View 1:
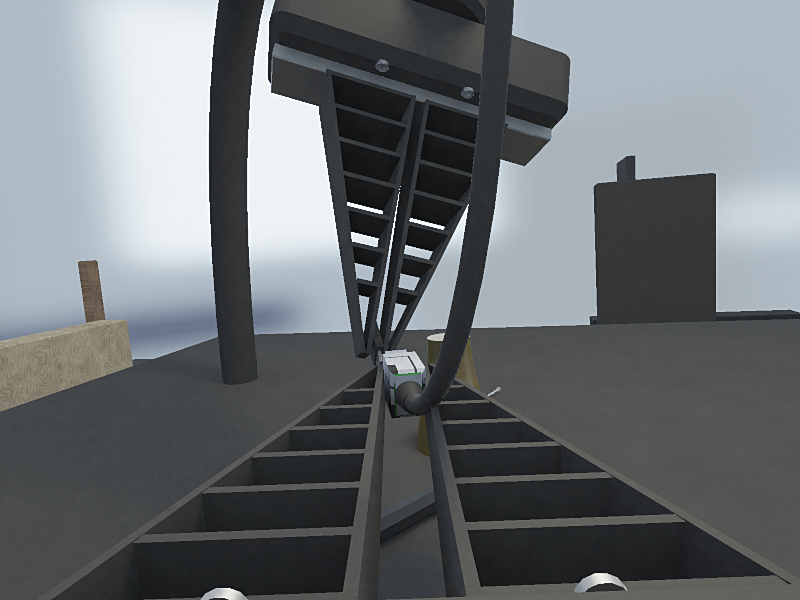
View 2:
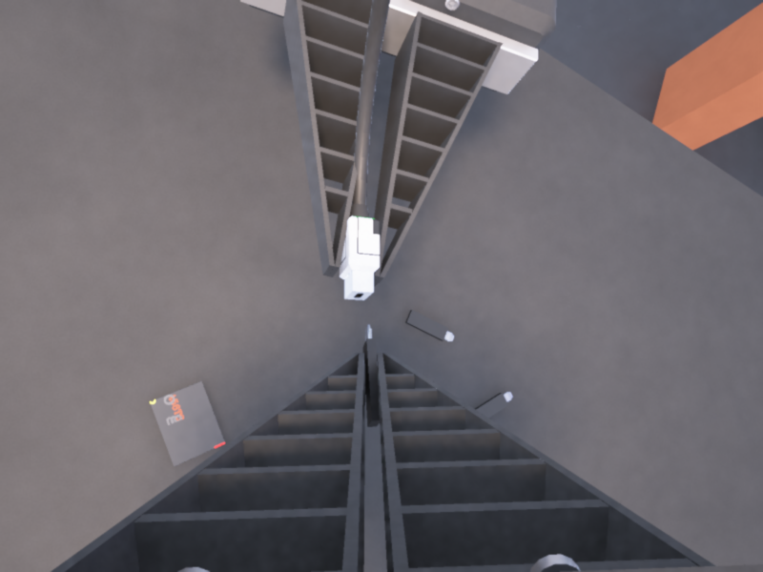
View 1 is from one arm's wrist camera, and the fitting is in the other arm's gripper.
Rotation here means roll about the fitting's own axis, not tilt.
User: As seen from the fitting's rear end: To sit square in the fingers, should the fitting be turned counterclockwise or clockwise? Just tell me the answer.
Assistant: Counterclockwise
